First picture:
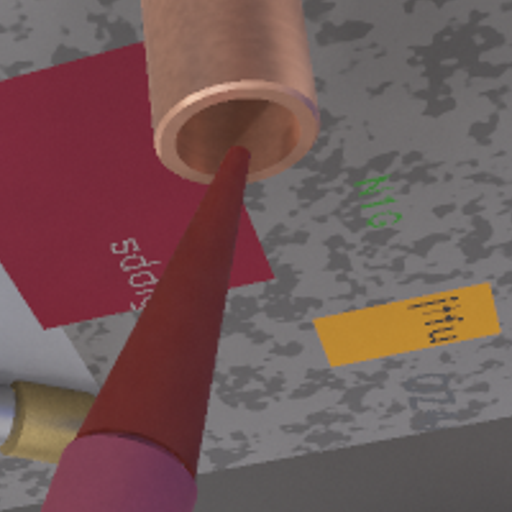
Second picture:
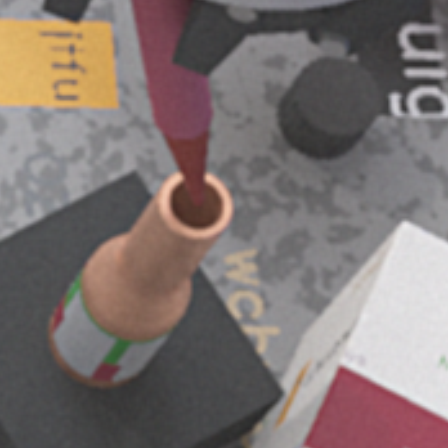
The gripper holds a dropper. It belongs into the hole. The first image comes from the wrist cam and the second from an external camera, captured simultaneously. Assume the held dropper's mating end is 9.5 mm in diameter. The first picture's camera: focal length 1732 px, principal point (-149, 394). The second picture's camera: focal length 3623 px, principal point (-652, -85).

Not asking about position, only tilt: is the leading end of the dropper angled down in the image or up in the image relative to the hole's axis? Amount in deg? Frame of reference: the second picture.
down, 8°

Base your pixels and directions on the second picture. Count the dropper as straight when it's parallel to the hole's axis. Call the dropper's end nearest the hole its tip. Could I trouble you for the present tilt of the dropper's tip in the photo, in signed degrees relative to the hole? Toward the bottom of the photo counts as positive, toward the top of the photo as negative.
+8°

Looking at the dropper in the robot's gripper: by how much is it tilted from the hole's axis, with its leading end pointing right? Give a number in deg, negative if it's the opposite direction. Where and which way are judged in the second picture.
19

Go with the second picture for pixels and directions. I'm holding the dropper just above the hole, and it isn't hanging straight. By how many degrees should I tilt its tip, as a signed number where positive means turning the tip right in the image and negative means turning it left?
-19°
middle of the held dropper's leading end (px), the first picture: (239, 153)
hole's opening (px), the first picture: (237, 138)
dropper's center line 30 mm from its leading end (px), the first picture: (137, 451)
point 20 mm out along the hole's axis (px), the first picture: (263, 341)
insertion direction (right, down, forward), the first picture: [0.01, -0.86, 0.51]
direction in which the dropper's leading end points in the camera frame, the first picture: [0.36, -0.81, 0.47]
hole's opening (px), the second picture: (196, 203)
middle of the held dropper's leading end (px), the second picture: (198, 201)
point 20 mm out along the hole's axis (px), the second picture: (225, 163)
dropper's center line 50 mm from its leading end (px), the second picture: (173, 62)
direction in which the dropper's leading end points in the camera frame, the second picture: [0.27, 0.54, 0.80]
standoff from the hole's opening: 1.5 mm
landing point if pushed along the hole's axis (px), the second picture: (196, 204)
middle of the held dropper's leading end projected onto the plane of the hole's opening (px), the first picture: (237, 138)

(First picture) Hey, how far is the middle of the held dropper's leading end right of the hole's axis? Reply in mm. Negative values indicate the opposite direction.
0.0
